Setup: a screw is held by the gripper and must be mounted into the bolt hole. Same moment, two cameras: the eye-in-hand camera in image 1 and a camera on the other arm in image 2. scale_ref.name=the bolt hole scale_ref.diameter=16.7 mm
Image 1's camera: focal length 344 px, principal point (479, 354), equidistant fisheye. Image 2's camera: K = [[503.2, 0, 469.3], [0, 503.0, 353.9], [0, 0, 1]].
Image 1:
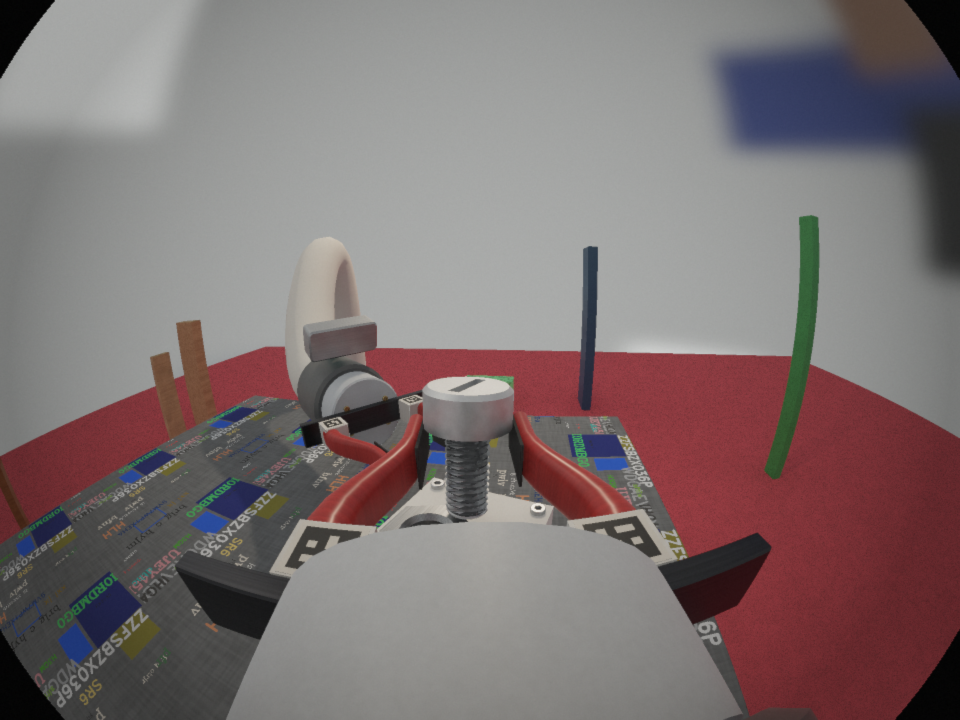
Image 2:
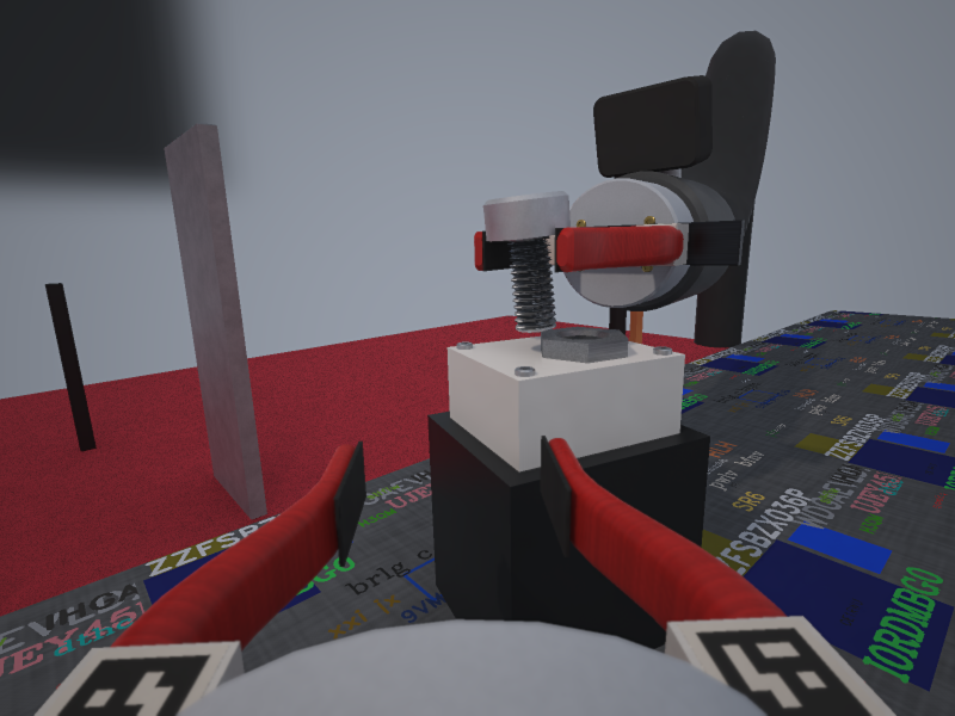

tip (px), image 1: (466, 508)
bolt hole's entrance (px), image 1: (427, 530)
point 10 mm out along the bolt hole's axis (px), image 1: (424, 509)
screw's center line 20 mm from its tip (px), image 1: (467, 462)
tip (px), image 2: (536, 327)
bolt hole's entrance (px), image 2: (582, 334)
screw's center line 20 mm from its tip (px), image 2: (531, 275)
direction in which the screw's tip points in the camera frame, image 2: [0.12, 0.96, 0.26]
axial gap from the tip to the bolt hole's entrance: 2.7 mm
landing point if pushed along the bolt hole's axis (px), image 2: (536, 334)
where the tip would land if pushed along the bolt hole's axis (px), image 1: (467, 514)

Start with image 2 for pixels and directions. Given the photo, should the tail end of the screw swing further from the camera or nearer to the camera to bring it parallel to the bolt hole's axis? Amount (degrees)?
further, 4°

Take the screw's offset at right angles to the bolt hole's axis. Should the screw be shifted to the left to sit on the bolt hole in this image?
No

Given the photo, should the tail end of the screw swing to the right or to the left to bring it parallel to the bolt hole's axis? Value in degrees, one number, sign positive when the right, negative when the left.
5

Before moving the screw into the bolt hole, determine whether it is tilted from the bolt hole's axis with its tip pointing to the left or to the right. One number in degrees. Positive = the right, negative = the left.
5

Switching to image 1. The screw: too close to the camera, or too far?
Too far

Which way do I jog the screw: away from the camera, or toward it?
toward
